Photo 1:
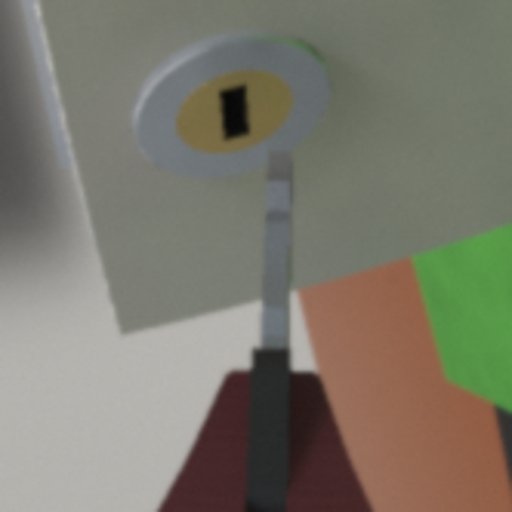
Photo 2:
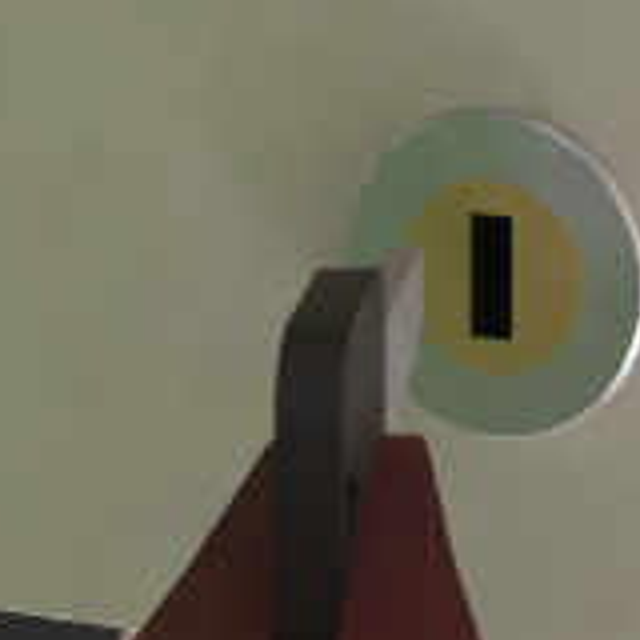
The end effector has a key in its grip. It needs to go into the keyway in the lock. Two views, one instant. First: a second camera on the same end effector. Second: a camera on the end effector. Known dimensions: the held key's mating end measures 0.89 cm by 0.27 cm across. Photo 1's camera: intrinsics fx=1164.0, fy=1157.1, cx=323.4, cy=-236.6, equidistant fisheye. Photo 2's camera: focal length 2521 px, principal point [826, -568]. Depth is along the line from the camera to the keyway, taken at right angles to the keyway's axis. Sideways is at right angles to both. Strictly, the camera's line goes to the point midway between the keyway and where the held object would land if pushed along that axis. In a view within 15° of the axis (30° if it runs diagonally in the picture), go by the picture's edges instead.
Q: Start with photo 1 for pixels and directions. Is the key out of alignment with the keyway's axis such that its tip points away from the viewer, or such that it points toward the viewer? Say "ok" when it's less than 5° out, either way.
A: ok
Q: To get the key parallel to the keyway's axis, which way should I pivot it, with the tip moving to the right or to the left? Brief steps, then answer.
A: Tip at [280, 156]
30 mm back along its center line: [274, 386]
If it were straight, that would be at [371, 361]
The difference has a component of 99.7 px to the left
At about 9.68 px/mm, that's 99.7 / 9.68 = 10.3 mm
Its tail end leans asin(10.3 / 30) = 20° that way, so its tip points to the right
So: Left
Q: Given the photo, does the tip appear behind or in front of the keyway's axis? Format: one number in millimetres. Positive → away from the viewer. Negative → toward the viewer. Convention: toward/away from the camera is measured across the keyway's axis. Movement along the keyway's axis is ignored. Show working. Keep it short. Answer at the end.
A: Photo 1: tip at [280, 156], keyway at [234, 113]
Photo 2: tip at [406, 296], keyway at [491, 276]
Let g be the gap along the axis, d the offset away from photo 1's camera, and s the offset to the right in photo 1
s ≈ 3.1 mm
In photo 1 it looks 6.8 mm out along the axis: 0.77 g + 0.64 d - 0.01 s = 6.8
In photo 2 it looks -2.7 mm across the axis (down is positive): -0.88 d - 0.47 s = -2.7
Solving: g = 7.7 mm, d = 1.4 mm
So: 1.4
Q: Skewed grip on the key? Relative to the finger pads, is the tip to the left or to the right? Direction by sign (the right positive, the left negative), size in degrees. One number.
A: 0
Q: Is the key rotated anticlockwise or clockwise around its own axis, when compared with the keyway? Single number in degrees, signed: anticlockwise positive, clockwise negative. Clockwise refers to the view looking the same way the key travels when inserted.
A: 1
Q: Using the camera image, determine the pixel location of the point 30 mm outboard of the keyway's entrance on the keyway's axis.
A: [316, 309]
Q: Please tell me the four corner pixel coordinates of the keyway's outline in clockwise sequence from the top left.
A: [218, 90], [246, 83], [249, 134], [223, 140]
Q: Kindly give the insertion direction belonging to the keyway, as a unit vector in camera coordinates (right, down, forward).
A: [-0.33, -0.49, 0.80]
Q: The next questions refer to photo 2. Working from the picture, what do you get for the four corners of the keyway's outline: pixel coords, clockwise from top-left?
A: [470, 212], [511, 216], [511, 341], [471, 336]
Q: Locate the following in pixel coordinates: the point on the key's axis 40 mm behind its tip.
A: [328, 479]
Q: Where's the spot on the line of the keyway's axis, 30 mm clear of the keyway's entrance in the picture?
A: [301, 429]
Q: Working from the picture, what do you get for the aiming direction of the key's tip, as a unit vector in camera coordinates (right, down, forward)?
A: [-0.05, 0.08, 1.00]
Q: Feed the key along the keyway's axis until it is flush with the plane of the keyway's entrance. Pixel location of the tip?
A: [450, 262]
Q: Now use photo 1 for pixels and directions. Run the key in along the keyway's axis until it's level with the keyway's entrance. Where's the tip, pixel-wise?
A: [261, 110]
